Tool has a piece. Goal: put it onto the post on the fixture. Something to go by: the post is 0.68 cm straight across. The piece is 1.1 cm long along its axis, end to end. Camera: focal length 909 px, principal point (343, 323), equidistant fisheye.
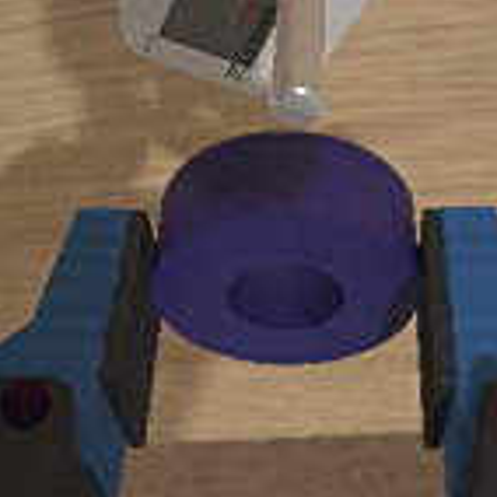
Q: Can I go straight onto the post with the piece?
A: Not yet. Move the piece 0.0029 m farther from the camera. Then slide it straight on.
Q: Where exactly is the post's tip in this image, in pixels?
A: (296, 110)
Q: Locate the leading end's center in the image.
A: (287, 216)
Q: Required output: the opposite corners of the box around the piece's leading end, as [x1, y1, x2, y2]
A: [161, 128, 413, 287]
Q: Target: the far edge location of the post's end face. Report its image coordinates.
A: (295, 126)
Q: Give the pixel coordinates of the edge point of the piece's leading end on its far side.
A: (284, 287)
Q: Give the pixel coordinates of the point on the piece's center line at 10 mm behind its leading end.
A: (285, 293)
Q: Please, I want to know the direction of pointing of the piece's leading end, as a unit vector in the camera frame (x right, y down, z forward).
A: [-0.02, -0.85, 0.53]
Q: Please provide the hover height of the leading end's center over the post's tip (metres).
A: 0.0201 m
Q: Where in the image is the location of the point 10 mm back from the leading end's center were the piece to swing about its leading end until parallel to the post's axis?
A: (284, 291)
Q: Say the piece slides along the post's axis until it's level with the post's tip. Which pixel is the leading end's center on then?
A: (294, 92)
